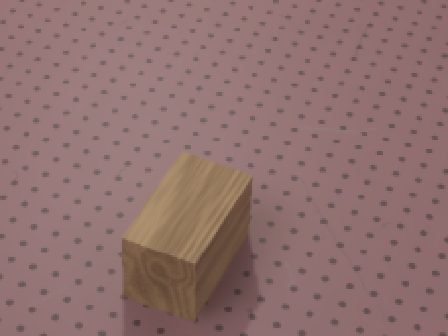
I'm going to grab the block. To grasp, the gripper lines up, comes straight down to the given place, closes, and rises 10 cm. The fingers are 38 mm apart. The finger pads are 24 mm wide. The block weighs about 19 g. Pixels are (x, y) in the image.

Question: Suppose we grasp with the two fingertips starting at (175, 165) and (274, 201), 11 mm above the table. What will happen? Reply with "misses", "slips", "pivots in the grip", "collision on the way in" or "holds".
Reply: holds
